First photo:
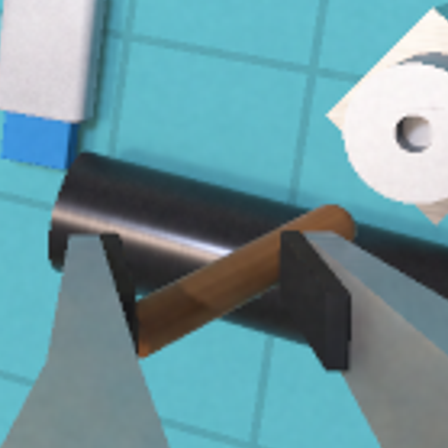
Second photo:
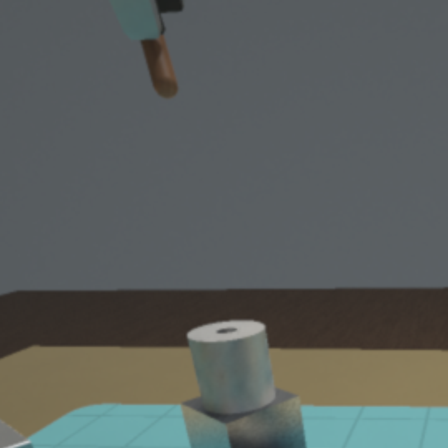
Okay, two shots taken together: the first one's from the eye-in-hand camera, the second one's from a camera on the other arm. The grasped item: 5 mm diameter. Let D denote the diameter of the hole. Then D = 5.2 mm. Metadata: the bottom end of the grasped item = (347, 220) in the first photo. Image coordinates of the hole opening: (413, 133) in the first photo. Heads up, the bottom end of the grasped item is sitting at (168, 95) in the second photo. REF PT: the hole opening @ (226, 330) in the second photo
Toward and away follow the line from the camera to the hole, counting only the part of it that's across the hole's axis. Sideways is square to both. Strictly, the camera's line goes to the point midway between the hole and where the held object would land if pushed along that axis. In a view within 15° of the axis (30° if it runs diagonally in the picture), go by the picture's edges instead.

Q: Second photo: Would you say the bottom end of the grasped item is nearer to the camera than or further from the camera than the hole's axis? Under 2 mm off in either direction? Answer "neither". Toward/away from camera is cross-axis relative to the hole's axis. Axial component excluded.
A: neither
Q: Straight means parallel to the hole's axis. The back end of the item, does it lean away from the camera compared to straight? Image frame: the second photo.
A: Yes
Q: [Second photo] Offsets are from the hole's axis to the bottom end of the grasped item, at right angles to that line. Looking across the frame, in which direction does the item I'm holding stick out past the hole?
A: To the left.
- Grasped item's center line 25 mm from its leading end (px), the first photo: (169, 314)
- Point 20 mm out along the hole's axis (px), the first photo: (387, 154)
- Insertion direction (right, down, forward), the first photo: [0.41, -0.07, 0.91]
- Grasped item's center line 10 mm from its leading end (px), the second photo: (156, 52)
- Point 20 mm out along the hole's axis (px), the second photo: (210, 248)
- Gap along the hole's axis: 51.0 mm
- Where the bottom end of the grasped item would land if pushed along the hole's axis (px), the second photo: (216, 332)
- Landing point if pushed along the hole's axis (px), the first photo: (423, 151)
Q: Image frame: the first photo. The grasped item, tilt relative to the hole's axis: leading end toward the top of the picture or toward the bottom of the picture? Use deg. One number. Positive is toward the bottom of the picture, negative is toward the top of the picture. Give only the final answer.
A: -14
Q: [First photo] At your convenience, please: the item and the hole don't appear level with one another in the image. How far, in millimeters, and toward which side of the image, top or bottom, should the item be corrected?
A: Toward the top, 2.3 mm
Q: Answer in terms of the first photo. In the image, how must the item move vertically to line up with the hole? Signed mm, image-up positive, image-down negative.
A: +2.3 mm
